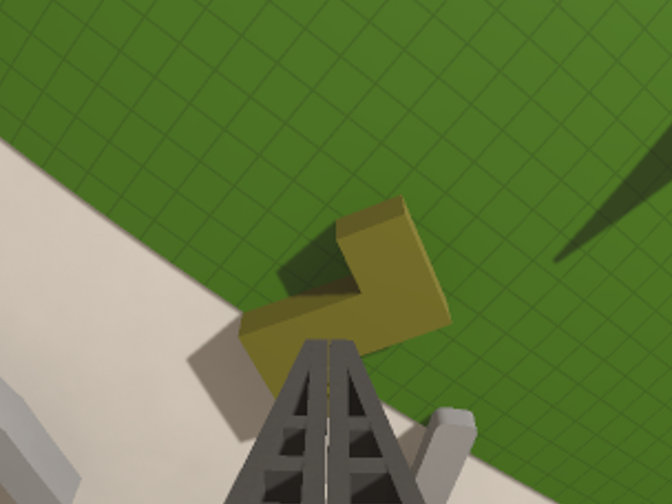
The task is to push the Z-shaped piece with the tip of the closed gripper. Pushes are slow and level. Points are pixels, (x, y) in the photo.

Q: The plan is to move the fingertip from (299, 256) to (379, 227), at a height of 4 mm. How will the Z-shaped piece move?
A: It slides, and turns clockwise by about 20° (seen from above).
